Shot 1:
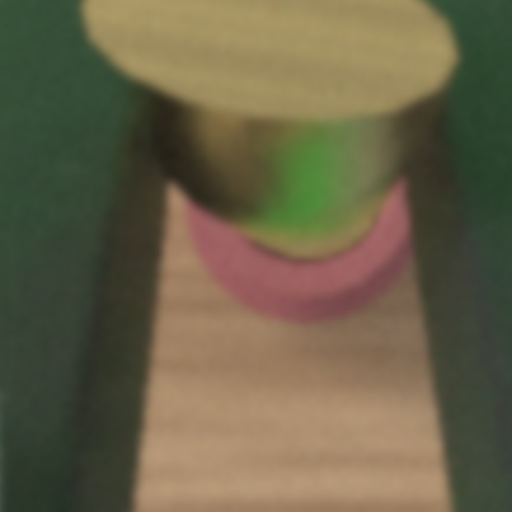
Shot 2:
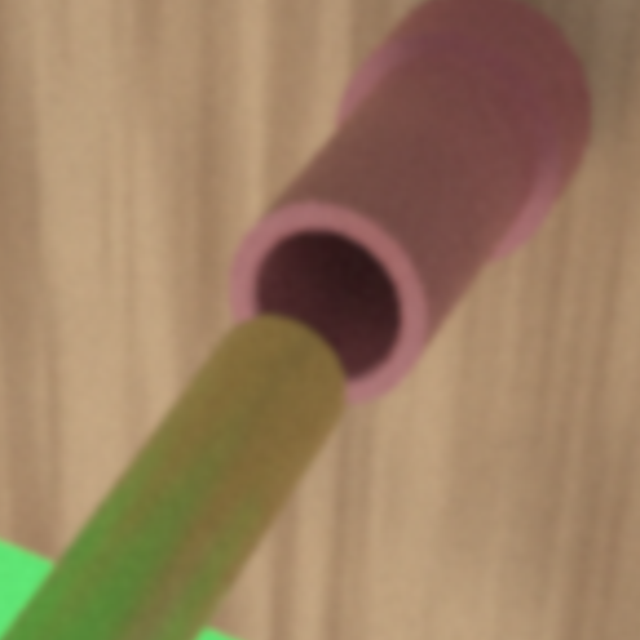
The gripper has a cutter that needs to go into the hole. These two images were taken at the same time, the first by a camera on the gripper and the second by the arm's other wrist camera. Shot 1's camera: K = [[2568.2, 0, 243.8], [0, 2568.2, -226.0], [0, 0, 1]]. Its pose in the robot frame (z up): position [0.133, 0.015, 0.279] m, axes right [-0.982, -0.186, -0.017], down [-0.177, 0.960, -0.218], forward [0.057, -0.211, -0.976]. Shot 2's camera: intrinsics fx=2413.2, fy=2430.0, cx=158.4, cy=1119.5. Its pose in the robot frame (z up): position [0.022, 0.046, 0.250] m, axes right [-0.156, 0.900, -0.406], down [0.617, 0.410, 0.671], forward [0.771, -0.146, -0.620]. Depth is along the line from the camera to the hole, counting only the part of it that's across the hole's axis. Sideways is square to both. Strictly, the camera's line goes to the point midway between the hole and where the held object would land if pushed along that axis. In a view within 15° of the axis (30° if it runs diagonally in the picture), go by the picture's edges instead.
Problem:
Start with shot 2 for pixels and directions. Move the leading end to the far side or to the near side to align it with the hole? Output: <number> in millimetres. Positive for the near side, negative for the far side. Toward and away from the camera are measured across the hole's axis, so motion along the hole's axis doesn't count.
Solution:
-0.5
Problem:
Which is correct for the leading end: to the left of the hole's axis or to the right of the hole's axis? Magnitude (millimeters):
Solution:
0.7 mm right
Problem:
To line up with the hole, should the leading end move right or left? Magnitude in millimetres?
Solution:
0.7 mm left
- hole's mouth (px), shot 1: (307, 178)
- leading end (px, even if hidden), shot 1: (308, 180)
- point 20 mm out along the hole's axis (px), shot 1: (309, 160)
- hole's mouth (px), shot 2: (326, 306)
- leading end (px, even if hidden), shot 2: (283, 376)
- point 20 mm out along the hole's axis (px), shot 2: (233, 426)
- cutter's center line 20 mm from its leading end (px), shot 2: (190, 510)
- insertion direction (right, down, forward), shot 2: [0.41, -0.67, 0.62]
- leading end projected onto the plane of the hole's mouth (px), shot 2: (336, 308)
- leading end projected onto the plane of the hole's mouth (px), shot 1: (307, 190)
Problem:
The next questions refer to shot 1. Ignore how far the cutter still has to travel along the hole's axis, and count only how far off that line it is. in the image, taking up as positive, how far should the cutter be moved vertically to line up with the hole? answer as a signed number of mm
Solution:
+0.9 mm
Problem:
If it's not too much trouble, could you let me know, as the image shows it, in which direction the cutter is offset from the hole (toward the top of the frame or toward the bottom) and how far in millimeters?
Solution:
Toward the bottom of the frame, 0.9 mm
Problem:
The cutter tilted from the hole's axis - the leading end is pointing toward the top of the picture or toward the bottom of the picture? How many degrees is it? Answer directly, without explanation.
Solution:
1.4° up
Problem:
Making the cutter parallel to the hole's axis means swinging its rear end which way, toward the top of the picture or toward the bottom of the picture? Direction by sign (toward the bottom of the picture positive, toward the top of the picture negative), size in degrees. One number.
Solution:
-1.4
